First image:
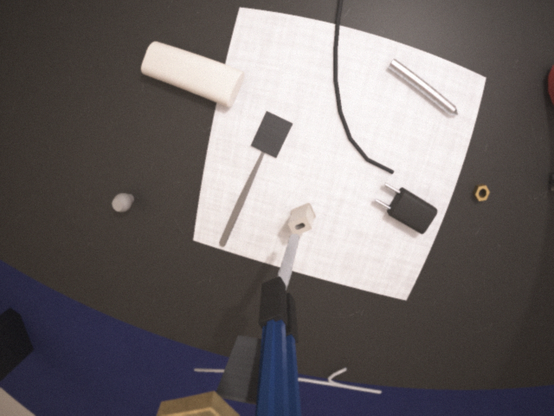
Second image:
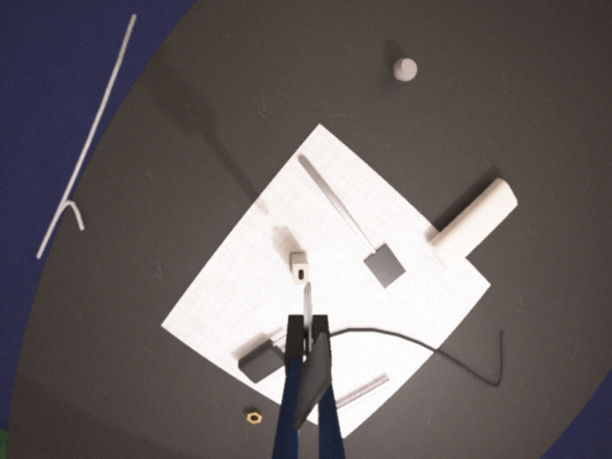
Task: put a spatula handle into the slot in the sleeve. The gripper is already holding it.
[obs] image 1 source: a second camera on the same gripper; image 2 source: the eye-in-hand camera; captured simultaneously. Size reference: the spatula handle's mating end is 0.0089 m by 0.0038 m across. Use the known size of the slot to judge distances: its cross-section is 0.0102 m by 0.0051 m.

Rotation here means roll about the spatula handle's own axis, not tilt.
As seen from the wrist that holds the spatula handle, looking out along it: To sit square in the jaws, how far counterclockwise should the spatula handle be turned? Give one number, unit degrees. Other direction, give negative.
+27.4
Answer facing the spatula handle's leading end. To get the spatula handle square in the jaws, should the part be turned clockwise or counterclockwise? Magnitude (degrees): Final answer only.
27.4° clockwise
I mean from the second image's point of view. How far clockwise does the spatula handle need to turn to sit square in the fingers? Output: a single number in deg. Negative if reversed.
-27.4
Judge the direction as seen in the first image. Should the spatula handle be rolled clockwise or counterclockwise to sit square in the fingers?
Counterclockwise
